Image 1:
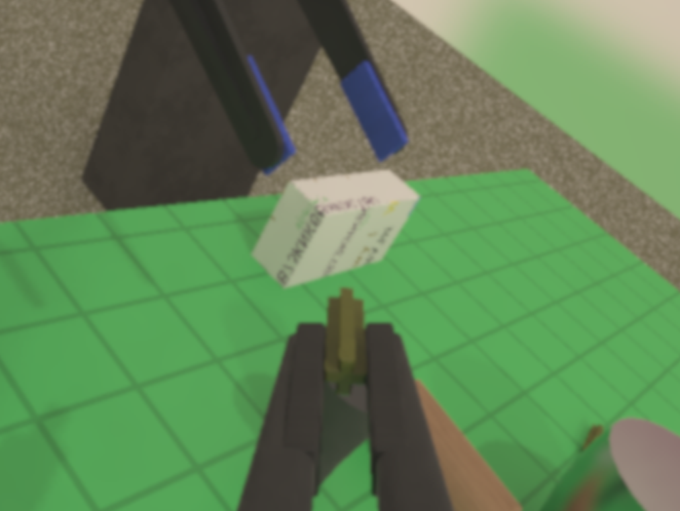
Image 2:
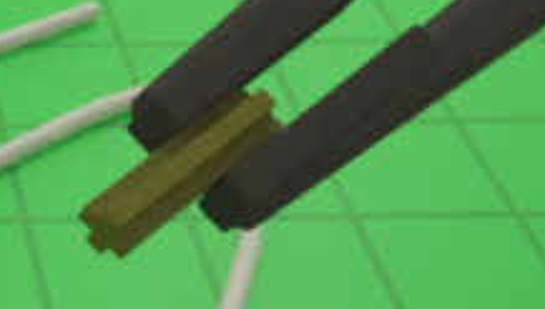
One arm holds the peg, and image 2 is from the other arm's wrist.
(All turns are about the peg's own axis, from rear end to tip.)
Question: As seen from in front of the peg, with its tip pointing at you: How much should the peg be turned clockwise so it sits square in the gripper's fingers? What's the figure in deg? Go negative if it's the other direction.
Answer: 6
